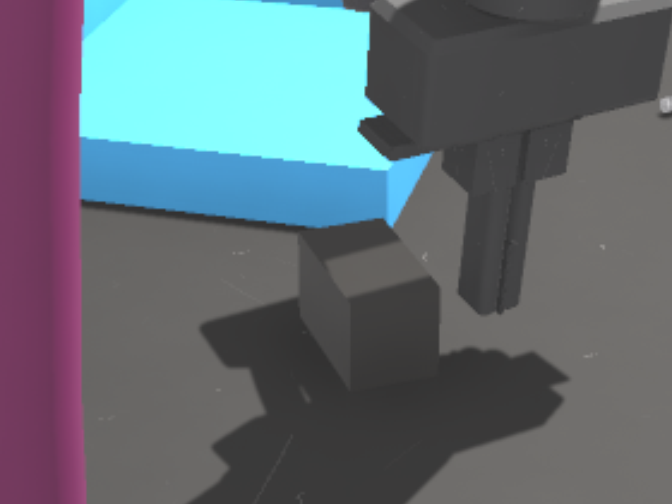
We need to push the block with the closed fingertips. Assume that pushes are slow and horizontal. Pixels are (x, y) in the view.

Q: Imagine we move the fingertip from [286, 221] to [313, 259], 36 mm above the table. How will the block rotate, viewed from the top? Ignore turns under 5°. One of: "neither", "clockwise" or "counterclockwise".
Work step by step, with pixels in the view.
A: In the view, it goes mostly down.
The center of mass is at [367, 302]. Projected to the push's height, it's at [367, 268].
The push's line passes left of the center of mass.
Pushing down, left of the center of mass, turns it counterclockwise.
Answer: counterclockwise
